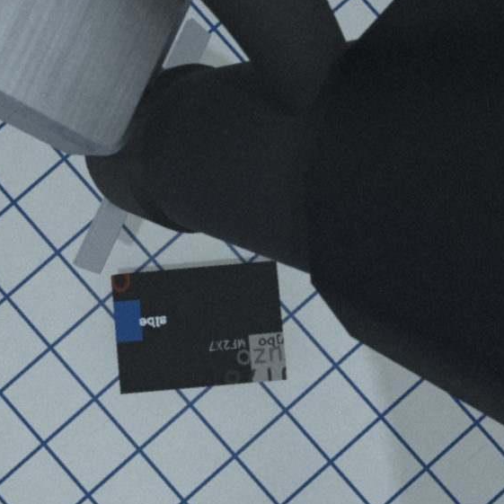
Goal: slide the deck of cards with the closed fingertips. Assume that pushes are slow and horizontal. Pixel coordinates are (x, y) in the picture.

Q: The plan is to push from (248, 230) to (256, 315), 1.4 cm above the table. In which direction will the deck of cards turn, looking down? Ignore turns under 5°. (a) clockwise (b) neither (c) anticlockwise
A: a
